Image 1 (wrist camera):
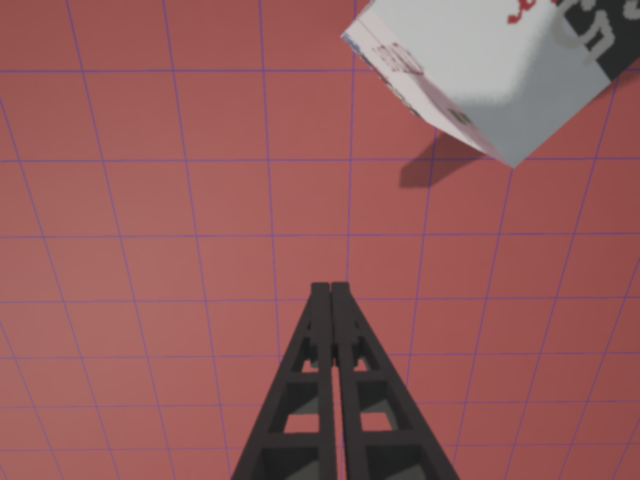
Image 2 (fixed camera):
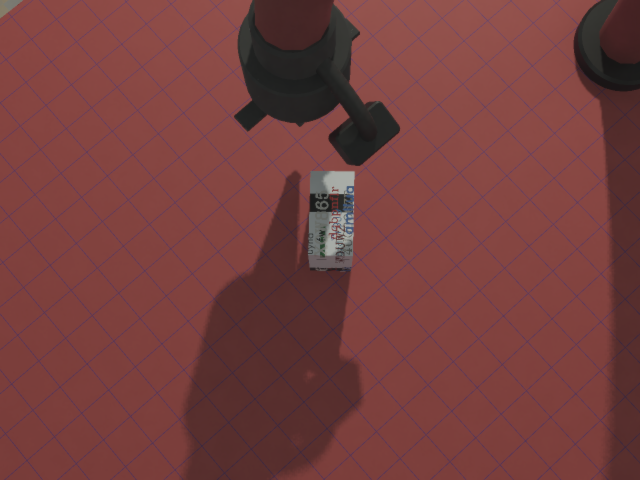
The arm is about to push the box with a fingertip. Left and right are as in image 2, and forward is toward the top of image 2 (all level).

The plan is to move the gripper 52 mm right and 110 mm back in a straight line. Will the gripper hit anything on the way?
Yes
